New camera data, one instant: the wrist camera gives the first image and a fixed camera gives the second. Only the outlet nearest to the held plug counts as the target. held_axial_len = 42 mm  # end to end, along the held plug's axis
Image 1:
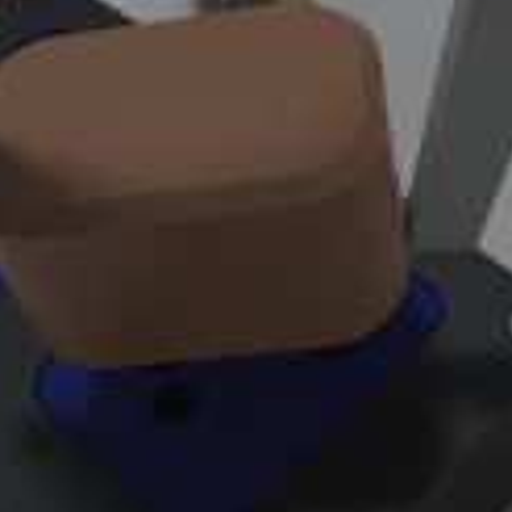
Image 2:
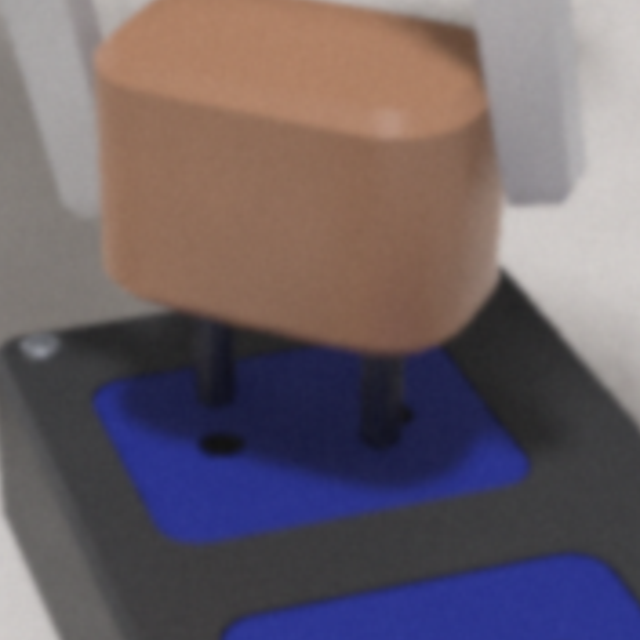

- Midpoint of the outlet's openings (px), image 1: (235, 346)
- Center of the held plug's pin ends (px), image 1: (248, 350)
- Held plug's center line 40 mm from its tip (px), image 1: (166, 114)
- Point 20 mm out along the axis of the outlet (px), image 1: (197, 243)
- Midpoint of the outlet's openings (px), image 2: (307, 429)
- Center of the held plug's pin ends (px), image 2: (296, 421)
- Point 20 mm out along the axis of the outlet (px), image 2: (311, 259)
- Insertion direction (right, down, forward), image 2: [0.01, 0.76, 0.65]
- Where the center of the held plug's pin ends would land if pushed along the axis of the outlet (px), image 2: (296, 422)
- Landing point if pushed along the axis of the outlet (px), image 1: (248, 351)
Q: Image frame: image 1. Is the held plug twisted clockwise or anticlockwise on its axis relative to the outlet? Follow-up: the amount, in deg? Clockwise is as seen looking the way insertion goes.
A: Clockwise, 43.6°
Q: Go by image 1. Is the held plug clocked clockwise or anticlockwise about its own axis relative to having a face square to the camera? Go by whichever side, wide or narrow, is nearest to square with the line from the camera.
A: Clockwise
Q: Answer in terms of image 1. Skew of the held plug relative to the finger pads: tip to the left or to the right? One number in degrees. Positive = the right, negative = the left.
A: 13.6
